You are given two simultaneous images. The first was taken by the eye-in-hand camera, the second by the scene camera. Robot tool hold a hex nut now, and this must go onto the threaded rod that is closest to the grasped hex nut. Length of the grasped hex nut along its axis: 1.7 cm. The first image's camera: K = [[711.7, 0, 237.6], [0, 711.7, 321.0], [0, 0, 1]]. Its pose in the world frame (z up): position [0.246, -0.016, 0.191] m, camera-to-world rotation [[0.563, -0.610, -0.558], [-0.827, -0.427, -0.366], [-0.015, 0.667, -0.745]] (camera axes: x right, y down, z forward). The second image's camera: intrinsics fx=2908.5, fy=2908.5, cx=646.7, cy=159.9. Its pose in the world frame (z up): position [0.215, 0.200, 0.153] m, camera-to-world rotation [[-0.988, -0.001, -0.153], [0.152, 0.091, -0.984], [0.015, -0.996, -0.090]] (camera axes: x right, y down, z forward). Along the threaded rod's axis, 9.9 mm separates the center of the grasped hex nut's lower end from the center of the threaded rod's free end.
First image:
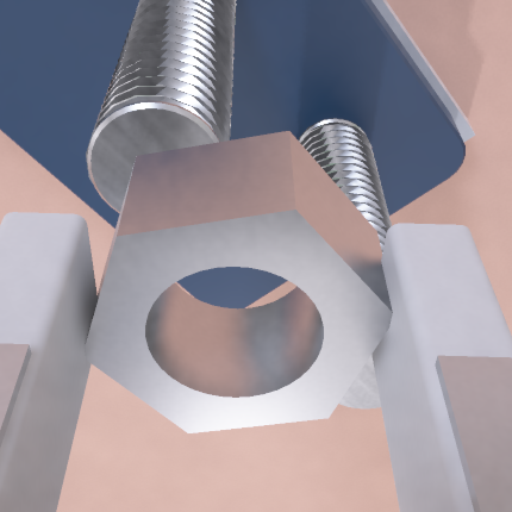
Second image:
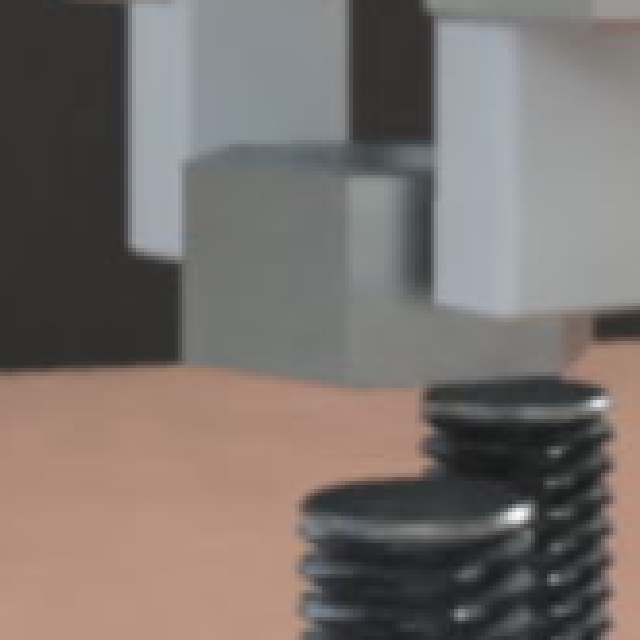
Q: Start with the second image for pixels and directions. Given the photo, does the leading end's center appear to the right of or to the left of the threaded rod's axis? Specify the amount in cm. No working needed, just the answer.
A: 0.20 cm left
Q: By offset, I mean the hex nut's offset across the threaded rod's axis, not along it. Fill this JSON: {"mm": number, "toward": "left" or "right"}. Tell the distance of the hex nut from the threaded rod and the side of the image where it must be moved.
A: {"mm": 2.0, "toward": "right"}
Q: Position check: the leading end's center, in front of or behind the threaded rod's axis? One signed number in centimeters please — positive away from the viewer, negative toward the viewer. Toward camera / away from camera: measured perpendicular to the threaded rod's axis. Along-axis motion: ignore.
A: 1.27
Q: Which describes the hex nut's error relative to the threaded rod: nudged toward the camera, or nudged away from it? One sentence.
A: It's nudged away from the camera.
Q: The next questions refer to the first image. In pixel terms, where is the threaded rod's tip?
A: (156, 170)
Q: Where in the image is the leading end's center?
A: (236, 250)
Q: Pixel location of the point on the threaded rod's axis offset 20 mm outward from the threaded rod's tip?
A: (139, 257)
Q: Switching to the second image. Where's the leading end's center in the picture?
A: (393, 355)
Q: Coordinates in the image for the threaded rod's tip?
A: (416, 499)
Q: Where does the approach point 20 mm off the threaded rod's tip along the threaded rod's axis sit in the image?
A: (418, 255)
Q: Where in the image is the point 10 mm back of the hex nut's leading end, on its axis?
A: (394, 238)
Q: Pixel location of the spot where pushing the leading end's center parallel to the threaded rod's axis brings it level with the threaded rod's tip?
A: (392, 468)
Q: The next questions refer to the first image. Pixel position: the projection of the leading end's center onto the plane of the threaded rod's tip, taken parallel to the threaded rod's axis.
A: (237, 209)
